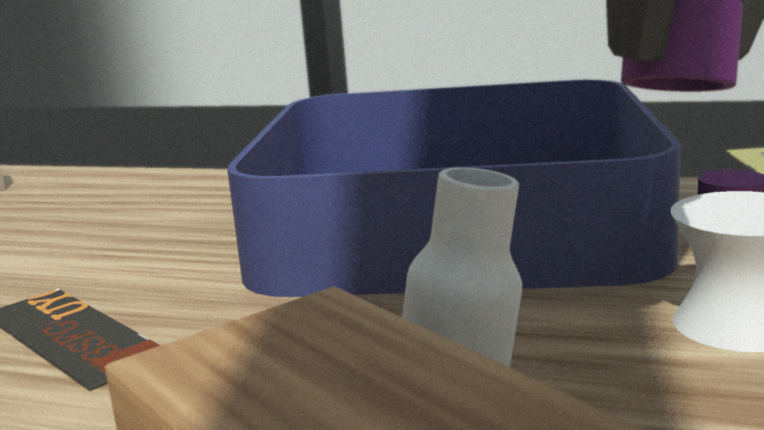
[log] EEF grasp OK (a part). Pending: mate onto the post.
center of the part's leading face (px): (677, 84)
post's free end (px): (479, 177)
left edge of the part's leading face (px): (620, 81)
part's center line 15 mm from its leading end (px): (683, 11)
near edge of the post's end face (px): (473, 186)
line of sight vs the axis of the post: 77 degrees
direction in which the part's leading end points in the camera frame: [-0.07, 1.00, 0.02]
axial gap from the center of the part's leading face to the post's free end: 25.5 mm
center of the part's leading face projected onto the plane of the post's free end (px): (653, 203)
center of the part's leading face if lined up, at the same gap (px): (495, 61)

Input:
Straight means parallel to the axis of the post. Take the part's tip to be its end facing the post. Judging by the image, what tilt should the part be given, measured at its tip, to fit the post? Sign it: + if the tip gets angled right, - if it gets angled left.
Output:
-5°

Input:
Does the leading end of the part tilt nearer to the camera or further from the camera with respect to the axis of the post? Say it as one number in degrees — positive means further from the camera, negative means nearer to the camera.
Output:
-15

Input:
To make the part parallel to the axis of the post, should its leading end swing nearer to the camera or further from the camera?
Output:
further
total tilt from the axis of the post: 16 degrees
